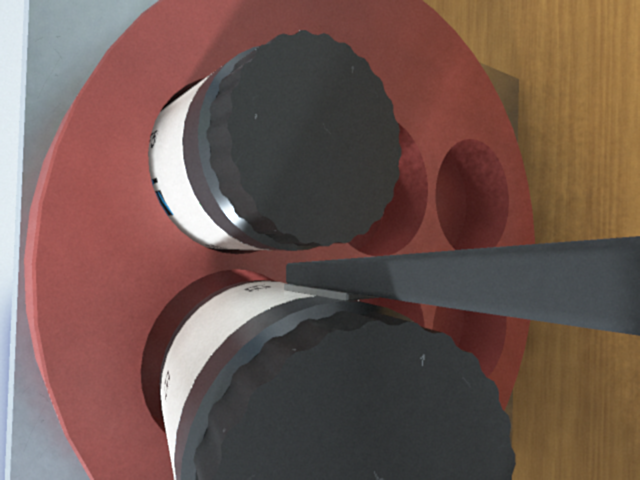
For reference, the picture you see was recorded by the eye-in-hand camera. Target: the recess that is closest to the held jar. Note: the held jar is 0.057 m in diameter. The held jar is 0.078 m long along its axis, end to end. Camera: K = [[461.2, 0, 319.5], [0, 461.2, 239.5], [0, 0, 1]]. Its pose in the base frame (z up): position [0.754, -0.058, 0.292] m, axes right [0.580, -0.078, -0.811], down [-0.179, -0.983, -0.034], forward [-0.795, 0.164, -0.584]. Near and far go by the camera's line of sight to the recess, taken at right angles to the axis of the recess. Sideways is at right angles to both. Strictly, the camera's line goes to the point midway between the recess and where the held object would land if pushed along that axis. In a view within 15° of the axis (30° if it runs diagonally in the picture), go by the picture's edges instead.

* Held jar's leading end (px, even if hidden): (256, 371)
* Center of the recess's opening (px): (233, 358)
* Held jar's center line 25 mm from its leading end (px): (280, 395)
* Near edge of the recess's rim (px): (155, 320)
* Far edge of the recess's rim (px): (297, 389)
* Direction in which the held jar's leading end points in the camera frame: [-0.37, 0.02, 0.93]
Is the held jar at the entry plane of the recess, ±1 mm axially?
No
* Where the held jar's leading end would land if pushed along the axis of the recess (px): (233, 359)
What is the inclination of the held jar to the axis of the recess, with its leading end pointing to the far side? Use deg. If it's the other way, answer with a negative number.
+12
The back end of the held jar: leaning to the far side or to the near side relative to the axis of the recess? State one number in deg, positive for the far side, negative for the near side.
-12
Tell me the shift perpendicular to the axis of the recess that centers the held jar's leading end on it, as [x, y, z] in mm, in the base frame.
[0.1, 0.4, 0.0]
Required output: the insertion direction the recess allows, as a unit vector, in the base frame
[-0.98, 0.18, 0.00]
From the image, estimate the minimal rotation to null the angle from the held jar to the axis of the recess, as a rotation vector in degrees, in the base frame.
[2, 14, 0]
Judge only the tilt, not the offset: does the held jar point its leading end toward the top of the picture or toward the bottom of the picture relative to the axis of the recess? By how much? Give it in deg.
6° up
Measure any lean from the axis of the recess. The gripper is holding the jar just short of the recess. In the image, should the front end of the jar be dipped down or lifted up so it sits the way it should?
down
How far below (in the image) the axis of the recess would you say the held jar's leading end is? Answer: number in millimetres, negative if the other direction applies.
+0.4
